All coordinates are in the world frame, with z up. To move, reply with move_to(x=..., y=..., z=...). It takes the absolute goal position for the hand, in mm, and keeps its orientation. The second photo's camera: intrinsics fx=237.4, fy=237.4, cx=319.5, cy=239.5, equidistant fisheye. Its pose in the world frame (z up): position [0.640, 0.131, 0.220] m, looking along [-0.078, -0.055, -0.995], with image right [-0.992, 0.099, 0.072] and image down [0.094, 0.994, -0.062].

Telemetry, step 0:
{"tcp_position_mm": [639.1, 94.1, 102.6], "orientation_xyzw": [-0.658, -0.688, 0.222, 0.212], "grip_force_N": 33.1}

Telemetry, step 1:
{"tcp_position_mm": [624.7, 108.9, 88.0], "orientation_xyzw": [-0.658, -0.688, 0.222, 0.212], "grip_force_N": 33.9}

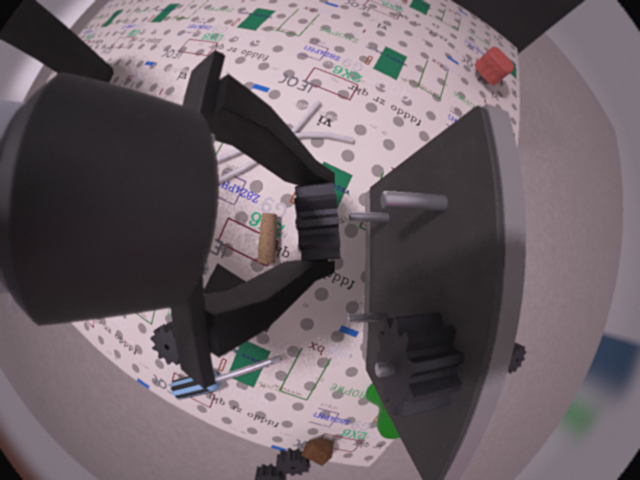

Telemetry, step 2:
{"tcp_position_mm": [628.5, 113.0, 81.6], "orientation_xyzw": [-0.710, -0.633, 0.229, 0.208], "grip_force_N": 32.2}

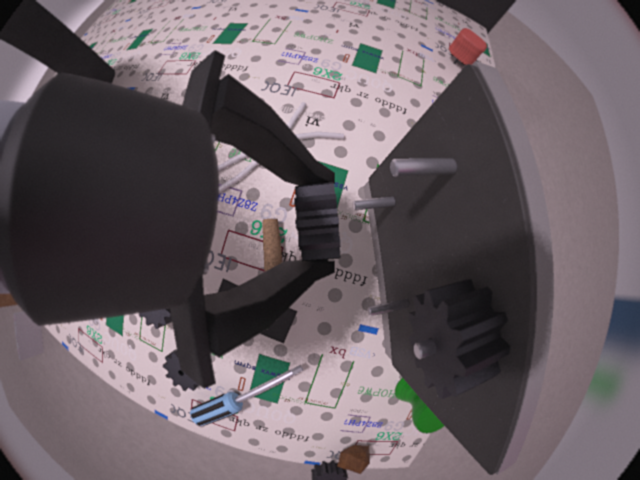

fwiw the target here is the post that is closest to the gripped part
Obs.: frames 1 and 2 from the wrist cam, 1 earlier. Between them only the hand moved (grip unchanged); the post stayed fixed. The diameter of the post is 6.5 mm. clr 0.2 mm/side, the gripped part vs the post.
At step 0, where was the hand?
[639.1, 94.1, 102.6]
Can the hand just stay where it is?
move_to(x=628.5, y=113.0, z=81.6)
